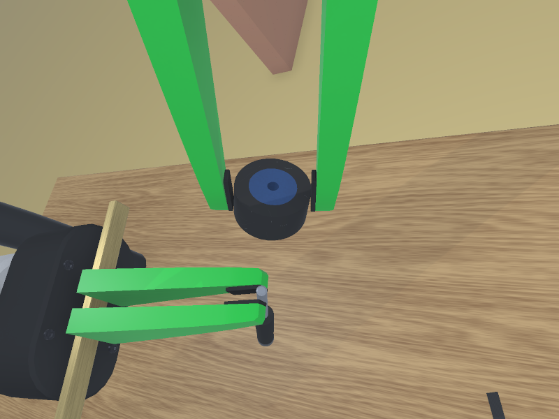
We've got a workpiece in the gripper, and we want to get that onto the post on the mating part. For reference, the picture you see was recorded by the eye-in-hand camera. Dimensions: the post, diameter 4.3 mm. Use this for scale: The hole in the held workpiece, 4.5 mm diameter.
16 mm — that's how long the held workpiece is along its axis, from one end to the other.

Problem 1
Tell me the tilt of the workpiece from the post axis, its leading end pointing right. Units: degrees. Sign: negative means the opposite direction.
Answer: -4.8
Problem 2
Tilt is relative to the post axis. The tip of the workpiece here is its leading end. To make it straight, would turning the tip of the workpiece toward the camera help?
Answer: No
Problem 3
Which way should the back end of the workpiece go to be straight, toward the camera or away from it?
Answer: Toward the camera, by 13.1°.
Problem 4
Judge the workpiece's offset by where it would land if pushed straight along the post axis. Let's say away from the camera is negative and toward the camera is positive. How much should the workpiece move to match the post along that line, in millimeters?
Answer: +32 mm
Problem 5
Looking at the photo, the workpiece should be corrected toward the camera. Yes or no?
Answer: Yes
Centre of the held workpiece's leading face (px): (270, 211)
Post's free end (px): (261, 290)
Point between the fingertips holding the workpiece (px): (272, 205)
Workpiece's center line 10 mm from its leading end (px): (271, 196)
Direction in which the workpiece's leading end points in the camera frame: [-0.09, 0.62, 0.78]
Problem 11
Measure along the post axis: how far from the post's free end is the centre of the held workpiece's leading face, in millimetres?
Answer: Can't tell exactly from nearly end-on: probably 0 to 10 mm. A look from the side would settle it.
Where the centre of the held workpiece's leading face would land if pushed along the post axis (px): (270, 215)
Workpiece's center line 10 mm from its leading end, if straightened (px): (270, 201)
